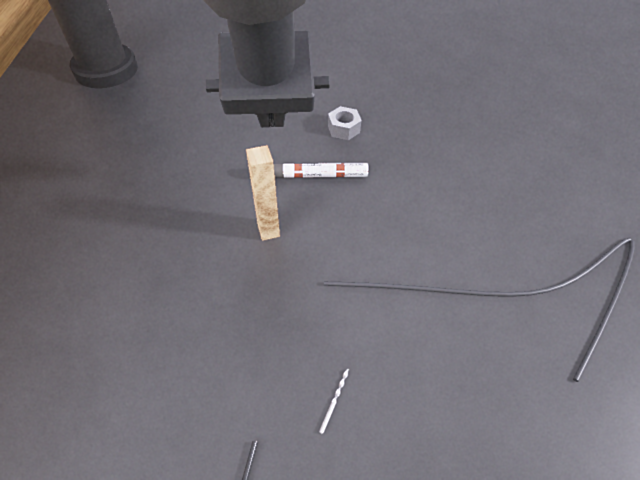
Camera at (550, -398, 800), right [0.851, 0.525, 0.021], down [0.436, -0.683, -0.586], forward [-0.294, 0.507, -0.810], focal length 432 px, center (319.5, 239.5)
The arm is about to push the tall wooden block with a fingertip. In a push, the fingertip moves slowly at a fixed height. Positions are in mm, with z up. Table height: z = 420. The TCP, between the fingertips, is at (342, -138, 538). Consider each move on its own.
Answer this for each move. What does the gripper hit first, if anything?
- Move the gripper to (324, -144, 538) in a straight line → Nothing
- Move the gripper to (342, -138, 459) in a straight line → The tall wooden block
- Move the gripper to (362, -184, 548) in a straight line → Nothing
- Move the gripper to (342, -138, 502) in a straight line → Nothing
